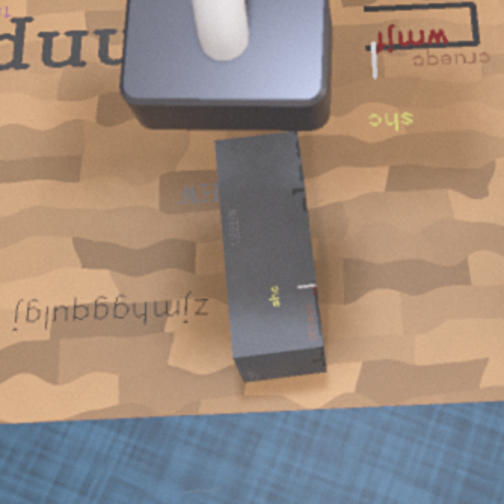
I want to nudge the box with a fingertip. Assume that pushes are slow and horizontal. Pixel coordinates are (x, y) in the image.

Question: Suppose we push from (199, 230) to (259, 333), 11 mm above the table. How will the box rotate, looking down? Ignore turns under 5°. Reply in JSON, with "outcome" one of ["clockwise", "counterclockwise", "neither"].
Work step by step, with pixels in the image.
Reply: In the image, it goes mostly down.
The center of mass is at (270, 256). Projected to the push's height, it's at (272, 262).
The push's line passes left of the center of mass.
Pushing down, left of the center of mass, turns it counterclockwise.
Answer: {"outcome": "counterclockwise"}
